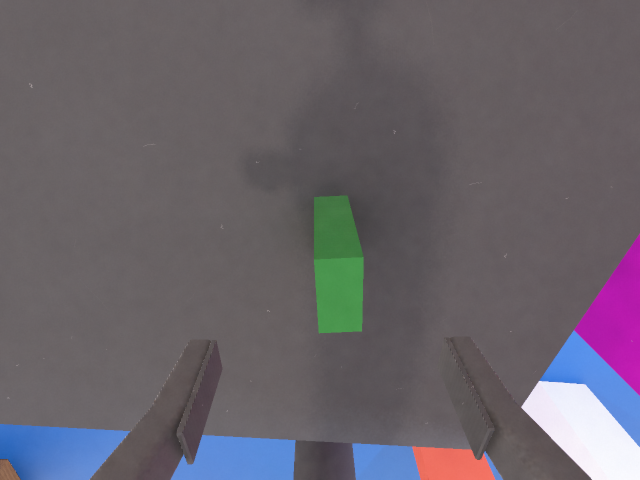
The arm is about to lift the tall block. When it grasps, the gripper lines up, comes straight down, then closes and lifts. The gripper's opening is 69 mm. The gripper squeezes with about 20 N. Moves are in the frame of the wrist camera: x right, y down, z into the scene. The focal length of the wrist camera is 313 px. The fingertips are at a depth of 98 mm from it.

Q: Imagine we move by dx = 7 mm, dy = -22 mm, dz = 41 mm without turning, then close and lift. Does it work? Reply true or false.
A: false

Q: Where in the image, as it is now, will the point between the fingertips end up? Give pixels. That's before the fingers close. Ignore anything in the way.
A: [342, 269]

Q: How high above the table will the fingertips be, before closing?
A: 81 mm

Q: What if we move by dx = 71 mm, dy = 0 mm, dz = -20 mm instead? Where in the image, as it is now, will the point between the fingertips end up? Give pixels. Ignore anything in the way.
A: [618, 382]

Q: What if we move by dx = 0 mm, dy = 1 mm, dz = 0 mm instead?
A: [330, 354]

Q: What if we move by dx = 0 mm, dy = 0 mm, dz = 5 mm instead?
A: [330, 347]

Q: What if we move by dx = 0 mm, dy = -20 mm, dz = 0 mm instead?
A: [330, 290]

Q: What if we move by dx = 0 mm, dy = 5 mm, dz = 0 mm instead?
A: [330, 369]

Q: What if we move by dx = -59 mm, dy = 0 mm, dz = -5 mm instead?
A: [132, 358]

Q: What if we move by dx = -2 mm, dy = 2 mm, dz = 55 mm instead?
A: [323, 316]
